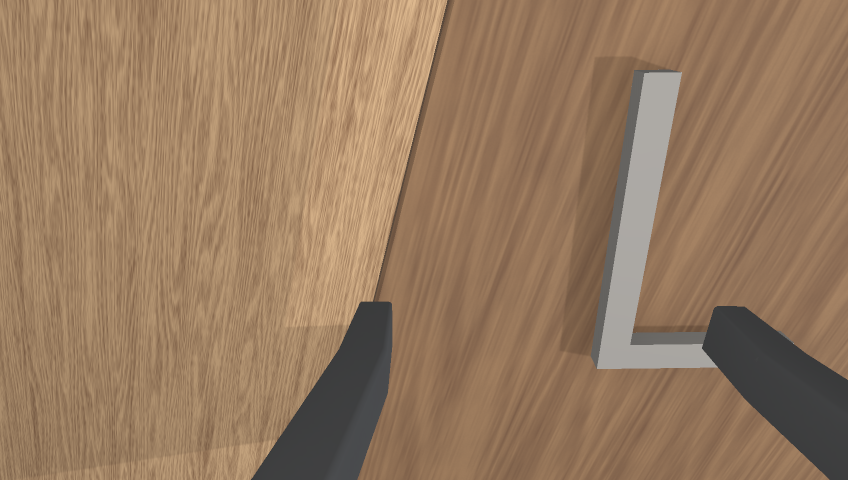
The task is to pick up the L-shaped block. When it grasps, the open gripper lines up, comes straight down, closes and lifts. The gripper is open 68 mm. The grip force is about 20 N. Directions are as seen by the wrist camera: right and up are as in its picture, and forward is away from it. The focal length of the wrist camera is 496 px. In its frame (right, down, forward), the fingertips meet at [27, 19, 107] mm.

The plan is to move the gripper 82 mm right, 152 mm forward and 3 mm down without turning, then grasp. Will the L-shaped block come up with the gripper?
Yes.
